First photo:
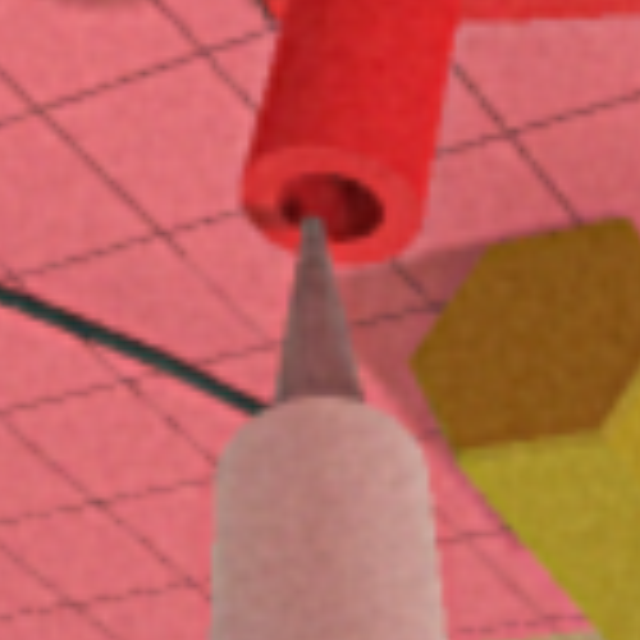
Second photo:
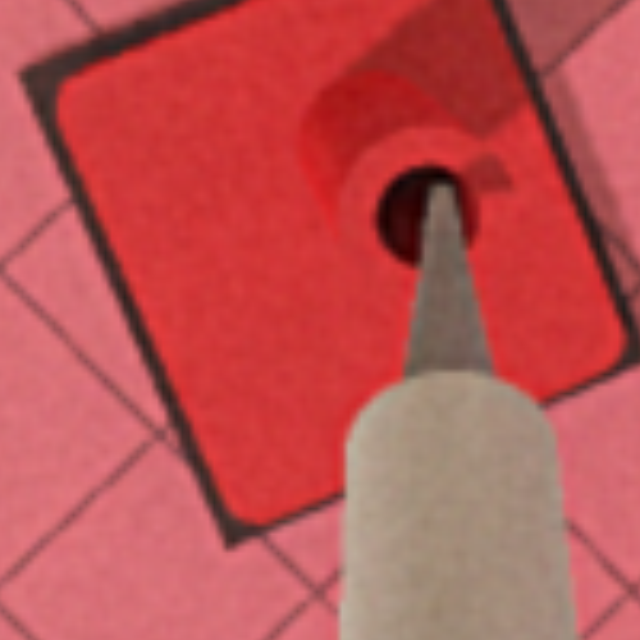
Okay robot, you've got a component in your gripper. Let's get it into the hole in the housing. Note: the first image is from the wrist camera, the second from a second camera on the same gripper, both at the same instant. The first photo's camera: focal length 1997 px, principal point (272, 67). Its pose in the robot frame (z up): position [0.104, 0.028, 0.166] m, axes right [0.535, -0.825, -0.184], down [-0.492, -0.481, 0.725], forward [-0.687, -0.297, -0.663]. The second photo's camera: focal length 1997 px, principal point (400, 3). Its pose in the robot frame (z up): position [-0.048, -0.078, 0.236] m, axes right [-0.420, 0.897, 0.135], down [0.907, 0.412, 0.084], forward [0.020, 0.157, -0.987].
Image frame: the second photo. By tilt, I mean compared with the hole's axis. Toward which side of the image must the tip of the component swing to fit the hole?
Left
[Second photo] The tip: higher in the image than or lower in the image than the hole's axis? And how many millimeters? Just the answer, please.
2.4 mm higher
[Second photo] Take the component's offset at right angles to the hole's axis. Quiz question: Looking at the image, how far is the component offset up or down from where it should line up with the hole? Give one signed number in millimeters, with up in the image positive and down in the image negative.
+2.4 mm
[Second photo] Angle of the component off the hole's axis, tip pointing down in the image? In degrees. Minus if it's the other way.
-22
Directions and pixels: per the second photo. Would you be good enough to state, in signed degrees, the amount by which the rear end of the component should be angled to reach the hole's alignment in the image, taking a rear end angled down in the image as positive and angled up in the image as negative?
-22°
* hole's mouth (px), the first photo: (330, 207)
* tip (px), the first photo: (312, 224)
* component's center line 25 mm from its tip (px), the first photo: (318, 383)
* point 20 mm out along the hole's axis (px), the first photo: (291, 387)
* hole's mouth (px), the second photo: (428, 217)
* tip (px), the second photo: (441, 192)
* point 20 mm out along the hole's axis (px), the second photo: (463, 262)
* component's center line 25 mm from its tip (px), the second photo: (447, 354)
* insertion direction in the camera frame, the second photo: [-0.13, -0.08, 0.99]
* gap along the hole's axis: 0.5 mm
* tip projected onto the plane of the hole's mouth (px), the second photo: (441, 191)
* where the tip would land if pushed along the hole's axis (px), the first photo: (313, 219)
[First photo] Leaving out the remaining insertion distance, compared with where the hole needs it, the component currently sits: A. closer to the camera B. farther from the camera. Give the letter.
B
